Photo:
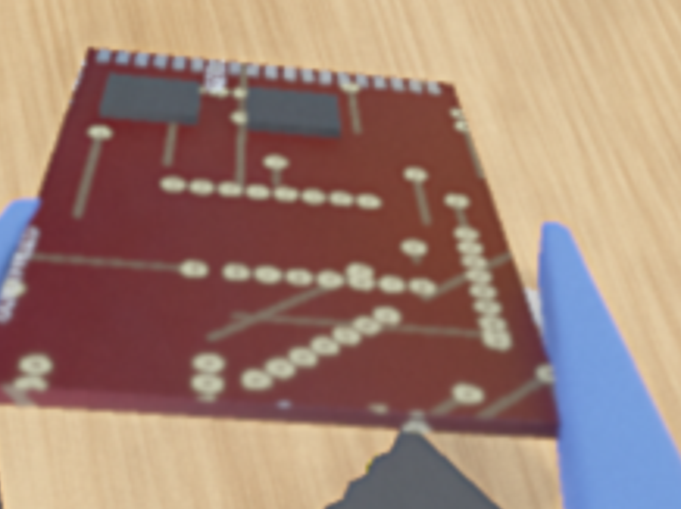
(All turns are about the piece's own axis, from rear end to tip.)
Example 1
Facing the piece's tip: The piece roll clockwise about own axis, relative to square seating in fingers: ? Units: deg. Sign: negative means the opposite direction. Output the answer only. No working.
-6

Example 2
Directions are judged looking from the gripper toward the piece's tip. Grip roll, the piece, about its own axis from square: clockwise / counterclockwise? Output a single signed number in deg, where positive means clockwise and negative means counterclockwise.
6

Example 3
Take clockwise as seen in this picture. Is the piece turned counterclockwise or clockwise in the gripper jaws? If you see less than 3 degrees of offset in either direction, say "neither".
Clockwise
